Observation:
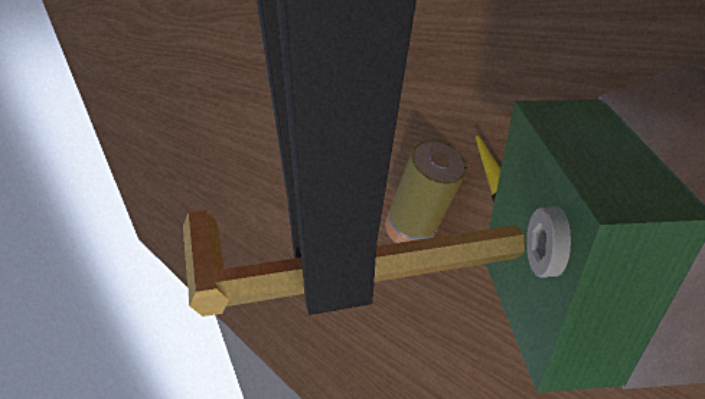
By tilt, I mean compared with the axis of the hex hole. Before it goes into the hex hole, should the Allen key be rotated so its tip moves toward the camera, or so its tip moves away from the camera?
It should be rotated so its tip moves toward the camera.
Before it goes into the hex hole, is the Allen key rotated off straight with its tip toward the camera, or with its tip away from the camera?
It's rotated with its tip away from the camera.
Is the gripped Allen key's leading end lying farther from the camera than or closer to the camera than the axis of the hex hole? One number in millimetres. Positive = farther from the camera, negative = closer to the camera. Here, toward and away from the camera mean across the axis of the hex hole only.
-3.1
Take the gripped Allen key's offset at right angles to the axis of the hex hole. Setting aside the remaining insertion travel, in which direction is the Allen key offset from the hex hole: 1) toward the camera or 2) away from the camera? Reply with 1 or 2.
1
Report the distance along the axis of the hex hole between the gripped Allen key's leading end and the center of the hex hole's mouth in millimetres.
6.9 mm
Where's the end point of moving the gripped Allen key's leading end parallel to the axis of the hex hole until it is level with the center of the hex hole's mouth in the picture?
[543, 240]
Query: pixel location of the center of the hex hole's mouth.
[538, 242]
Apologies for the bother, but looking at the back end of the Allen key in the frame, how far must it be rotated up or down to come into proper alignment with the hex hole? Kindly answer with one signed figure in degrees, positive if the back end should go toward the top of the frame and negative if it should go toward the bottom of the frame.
+6°
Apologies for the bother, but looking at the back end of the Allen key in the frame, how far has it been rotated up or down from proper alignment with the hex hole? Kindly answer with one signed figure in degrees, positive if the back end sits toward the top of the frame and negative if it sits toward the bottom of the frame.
-6°
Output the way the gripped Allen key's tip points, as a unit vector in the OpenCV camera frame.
[0.96, -0.18, 0.22]
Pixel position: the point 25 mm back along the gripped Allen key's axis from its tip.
[432, 255]
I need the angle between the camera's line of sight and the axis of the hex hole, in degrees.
68
